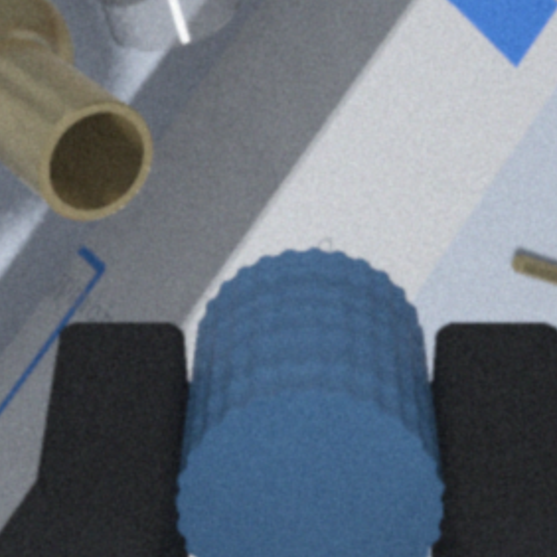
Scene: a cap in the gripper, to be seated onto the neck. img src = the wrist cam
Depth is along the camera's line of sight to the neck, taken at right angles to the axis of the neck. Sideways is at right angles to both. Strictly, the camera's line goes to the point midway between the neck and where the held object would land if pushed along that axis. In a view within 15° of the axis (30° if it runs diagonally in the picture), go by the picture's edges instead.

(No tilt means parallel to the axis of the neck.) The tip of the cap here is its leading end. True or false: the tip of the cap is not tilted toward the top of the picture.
False

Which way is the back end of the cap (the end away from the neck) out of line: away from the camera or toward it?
Toward it

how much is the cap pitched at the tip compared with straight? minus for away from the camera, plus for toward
-21°

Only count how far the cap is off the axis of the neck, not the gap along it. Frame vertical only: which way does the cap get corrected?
Toward the top

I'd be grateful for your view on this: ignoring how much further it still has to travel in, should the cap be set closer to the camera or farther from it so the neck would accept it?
closer

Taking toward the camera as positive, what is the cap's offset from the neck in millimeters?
-1.3 mm
